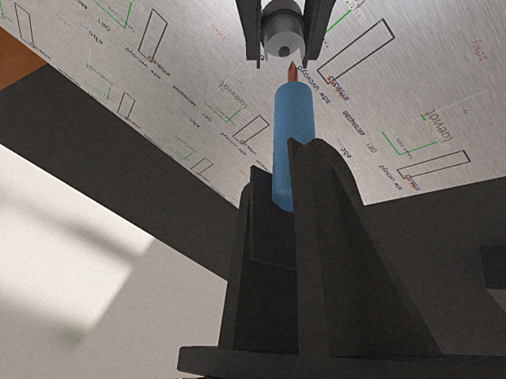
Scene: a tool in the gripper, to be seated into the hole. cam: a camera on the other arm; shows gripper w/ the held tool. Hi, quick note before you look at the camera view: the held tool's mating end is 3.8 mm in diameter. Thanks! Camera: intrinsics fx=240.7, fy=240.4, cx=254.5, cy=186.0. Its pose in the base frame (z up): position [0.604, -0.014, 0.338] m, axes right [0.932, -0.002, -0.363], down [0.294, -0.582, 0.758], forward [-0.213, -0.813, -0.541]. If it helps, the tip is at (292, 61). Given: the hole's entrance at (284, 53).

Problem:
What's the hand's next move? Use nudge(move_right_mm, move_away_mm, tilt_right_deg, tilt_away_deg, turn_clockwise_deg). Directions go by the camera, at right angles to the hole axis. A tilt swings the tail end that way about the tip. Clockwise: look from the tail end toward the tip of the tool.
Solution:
nudge(-2.4, -3.2, 4, -3, 0)

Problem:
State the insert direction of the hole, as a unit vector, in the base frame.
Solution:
[-0.36, 0.06, -0.93]

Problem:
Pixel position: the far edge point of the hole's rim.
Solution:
(285, 58)

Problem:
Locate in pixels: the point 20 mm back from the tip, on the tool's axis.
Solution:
(293, 98)

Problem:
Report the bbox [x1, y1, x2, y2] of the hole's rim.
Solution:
[278, 46, 290, 58]

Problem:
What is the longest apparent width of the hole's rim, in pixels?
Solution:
13 px

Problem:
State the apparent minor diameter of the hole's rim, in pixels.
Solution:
11 px

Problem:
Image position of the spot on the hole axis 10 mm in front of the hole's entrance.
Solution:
(286, 68)

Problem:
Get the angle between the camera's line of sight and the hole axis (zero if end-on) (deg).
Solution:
29°

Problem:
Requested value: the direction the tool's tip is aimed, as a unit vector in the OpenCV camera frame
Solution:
[0.06, -0.88, 0.47]

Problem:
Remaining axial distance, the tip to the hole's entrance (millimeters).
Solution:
1.1 mm

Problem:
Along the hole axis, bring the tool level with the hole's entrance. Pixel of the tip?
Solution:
(292, 59)

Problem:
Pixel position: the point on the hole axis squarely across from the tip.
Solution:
(284, 54)

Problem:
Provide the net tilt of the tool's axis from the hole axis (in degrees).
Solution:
5°
